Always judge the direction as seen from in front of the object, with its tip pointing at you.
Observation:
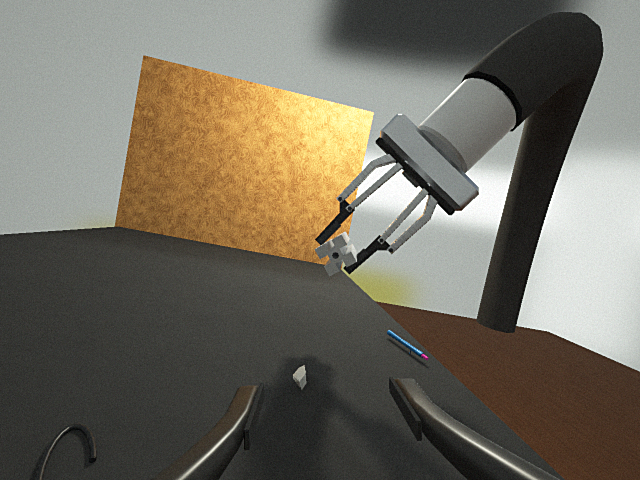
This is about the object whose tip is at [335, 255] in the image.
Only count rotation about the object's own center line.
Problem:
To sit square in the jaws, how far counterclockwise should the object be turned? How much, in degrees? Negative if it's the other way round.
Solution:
15.7
